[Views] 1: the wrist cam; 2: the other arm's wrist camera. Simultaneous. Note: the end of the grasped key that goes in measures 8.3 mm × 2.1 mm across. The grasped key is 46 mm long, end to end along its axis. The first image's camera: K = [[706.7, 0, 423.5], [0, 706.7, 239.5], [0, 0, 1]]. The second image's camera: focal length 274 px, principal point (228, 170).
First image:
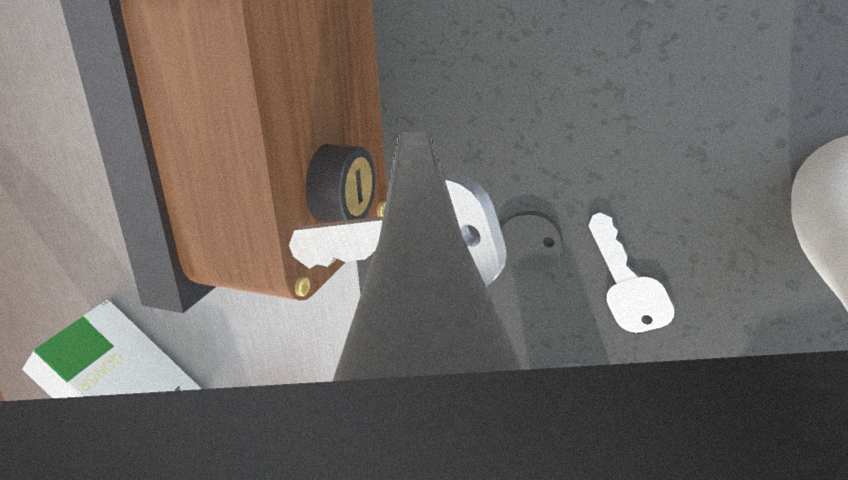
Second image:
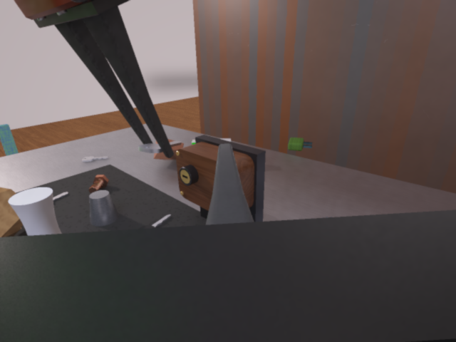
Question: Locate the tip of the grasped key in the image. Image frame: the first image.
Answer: (294, 248)

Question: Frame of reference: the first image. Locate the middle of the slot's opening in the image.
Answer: (359, 186)

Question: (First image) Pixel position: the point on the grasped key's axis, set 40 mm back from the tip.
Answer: (465, 232)

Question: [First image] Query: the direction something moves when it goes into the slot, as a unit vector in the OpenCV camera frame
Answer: [-0.93, -0.12, 0.35]

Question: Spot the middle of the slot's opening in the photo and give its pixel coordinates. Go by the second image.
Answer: (185, 176)

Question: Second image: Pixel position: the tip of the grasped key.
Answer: (179, 142)

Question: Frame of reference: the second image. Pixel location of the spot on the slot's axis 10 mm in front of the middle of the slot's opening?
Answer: (176, 180)

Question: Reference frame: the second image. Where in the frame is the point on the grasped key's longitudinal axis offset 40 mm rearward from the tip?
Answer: (149, 148)

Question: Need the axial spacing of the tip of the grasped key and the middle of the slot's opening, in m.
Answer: 0.004 m

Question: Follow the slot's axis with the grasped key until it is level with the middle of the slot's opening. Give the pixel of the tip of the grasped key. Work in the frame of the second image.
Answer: (182, 141)

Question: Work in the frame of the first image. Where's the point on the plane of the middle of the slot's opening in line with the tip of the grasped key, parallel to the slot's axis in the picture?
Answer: (277, 246)

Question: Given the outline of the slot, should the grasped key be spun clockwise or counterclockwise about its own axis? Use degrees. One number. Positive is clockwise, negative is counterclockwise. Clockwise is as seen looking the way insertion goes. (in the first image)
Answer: 0

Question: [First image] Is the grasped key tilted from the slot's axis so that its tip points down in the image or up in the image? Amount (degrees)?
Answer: Down, 11 degrees

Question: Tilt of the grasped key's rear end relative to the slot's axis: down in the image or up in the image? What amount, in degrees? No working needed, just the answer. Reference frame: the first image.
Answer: Up, 11 degrees

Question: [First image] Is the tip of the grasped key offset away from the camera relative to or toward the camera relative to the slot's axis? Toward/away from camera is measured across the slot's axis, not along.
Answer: Toward

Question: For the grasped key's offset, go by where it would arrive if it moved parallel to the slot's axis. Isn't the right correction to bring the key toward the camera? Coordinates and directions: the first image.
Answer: No

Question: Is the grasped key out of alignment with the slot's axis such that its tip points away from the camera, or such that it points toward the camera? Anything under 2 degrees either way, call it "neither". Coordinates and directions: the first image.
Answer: Away

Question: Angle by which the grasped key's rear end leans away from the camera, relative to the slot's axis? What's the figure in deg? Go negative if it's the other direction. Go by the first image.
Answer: -16
